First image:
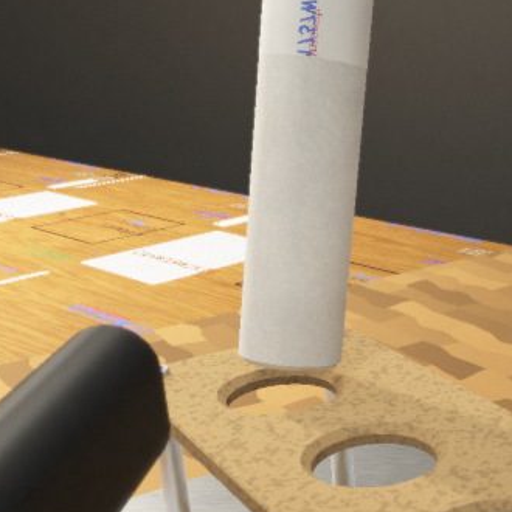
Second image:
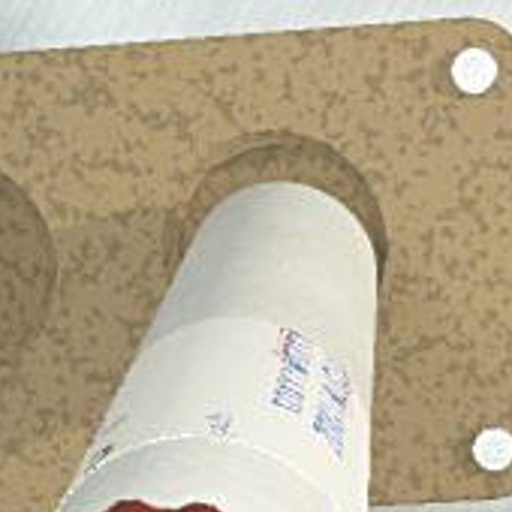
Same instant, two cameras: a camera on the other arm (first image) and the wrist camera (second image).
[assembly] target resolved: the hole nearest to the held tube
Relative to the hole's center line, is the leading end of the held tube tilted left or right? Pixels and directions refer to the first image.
left
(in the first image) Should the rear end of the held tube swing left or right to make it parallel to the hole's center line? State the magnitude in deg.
left, 10°
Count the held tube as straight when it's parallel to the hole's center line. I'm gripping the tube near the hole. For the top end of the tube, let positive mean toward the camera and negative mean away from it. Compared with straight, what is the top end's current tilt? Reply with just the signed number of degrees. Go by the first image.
-9
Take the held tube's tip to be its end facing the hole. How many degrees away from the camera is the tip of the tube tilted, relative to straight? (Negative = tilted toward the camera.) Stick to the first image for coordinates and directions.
-9°
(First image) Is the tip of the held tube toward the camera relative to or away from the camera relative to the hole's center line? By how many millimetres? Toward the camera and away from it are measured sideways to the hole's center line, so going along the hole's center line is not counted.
away, 2.5 mm
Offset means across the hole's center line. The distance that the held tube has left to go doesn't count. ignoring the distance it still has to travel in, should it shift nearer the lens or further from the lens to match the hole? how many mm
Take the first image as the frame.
nearer the lens, 2.5 mm
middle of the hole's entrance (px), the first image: [281, 388]
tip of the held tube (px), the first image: [290, 361]
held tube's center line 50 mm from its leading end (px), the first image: [311, 93]
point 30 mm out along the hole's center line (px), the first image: [265, 233]
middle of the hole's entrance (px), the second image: [273, 247]
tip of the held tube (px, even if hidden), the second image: [282, 275]
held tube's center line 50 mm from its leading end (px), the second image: [244, 423]
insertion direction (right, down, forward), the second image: [0.09, -0.18, 0.98]
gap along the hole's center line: 4.4 mm
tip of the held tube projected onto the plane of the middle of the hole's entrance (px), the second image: [289, 275]
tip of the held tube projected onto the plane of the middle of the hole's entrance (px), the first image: [292, 382]
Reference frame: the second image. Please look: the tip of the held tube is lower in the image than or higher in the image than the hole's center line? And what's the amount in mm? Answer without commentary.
lower, 2.8 mm
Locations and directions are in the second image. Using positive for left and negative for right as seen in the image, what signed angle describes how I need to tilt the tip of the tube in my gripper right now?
-5°
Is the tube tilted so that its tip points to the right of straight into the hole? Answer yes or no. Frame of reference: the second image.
no
